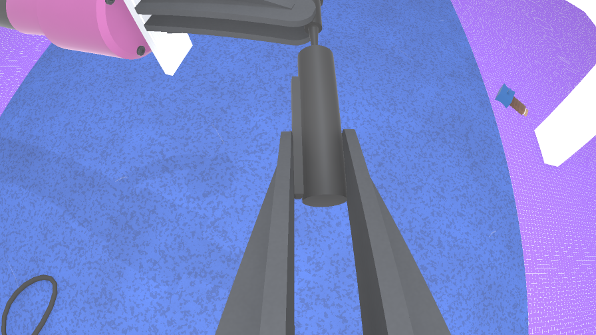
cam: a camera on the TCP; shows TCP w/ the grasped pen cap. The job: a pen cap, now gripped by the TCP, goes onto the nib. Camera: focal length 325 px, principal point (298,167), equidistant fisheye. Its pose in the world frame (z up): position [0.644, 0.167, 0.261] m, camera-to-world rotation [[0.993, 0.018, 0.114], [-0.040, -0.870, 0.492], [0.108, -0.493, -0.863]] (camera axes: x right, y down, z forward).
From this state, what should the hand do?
It's lined up and straight, so push it straight on.
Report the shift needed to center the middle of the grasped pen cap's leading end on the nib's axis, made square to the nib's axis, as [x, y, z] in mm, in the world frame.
[0.0, 0.0, 0.0]
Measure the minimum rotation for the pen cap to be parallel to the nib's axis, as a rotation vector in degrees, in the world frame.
[0, 0, 0]
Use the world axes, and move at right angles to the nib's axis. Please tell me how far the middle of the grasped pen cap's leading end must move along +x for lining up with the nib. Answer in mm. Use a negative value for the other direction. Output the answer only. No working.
0.0
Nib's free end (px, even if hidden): (314,48)
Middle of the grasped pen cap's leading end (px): (315,56)
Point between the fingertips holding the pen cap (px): (317,142)
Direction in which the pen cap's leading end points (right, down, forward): [-0.03, -0.93, 0.38]
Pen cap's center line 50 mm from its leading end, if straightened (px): (324,198)
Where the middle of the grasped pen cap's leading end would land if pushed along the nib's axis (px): (314,48)
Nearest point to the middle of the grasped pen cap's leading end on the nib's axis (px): (315,56)
